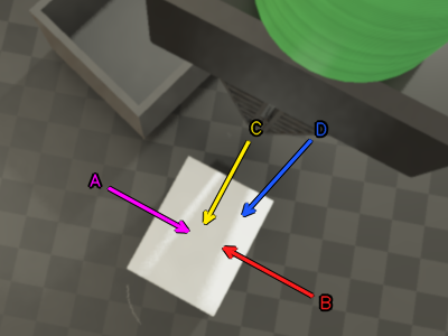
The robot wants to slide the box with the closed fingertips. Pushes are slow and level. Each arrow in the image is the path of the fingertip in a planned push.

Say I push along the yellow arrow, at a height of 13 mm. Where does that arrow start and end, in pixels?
From (248, 142) to (205, 222)

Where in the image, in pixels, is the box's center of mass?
(199, 235)

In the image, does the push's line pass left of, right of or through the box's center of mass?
Through it

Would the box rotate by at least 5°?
No
